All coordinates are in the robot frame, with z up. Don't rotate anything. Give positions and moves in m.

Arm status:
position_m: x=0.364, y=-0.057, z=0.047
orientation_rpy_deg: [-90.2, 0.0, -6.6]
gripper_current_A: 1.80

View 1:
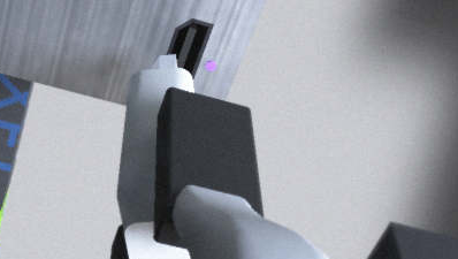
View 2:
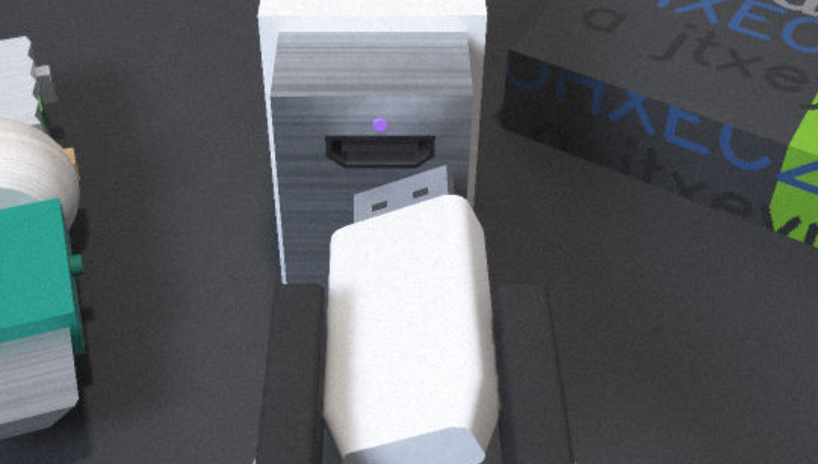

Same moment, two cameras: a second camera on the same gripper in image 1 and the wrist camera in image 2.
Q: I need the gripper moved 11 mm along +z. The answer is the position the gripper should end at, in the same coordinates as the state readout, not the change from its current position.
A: x=0.364, y=-0.057, z=0.058

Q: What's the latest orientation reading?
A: [-90.2, 0.0, -6.6]
